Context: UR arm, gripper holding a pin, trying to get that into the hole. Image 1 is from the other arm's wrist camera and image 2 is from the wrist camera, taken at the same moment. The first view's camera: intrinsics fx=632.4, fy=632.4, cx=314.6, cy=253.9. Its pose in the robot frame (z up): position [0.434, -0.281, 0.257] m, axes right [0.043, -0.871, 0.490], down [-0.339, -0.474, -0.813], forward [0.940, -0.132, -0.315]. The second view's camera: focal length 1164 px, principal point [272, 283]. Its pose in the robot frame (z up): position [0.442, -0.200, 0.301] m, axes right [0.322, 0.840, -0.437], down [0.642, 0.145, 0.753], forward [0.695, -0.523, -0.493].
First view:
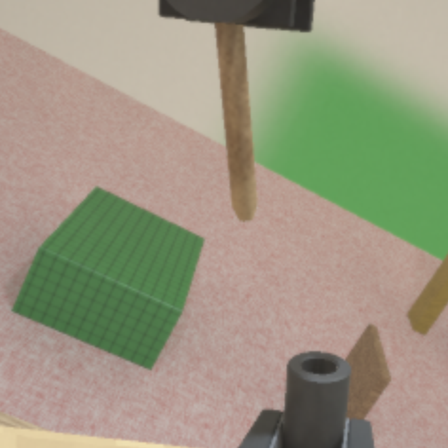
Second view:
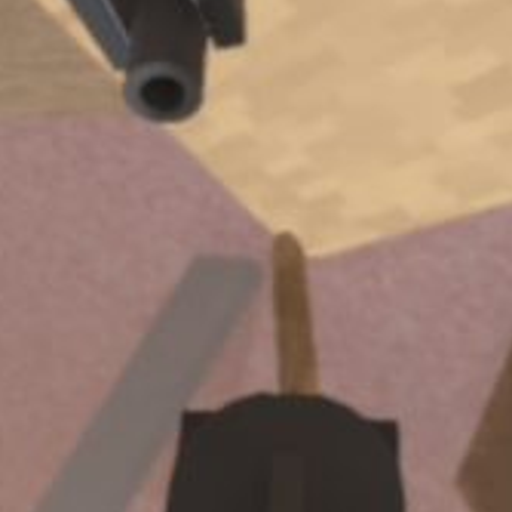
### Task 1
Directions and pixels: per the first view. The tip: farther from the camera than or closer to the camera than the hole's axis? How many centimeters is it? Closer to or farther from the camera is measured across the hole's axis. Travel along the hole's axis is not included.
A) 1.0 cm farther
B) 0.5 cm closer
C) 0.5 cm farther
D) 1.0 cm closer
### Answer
A
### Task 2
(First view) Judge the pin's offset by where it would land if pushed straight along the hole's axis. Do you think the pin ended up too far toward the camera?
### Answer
No
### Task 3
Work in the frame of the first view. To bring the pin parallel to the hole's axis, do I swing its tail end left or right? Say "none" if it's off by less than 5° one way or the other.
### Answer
right
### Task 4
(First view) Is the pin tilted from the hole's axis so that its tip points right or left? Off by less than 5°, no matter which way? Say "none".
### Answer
right
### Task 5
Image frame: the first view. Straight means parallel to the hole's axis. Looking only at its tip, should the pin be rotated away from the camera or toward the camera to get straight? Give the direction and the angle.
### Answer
Toward the camera, 5°
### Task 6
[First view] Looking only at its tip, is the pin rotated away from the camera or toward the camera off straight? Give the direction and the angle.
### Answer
Away from the camera, 5°
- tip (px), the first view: [245, 219]
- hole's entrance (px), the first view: [319, 364]
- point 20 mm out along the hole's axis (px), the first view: [328, 262]
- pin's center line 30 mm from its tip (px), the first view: [231, 53]
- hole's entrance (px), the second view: [162, 95]
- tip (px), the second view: [285, 238]
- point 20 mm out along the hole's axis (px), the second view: [151, 195]
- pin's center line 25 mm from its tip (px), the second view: [297, 377]
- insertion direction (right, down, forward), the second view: [0.02, -0.77, 0.63]
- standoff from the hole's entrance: 2.4 cm
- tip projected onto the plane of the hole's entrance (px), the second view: [287, 116]
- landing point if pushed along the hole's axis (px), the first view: [240, 336]
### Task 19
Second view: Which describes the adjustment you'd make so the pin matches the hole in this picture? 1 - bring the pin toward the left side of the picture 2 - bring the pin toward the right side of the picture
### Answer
1
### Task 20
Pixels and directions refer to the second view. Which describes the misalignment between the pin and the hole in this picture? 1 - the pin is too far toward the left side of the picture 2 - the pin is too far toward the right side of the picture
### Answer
2
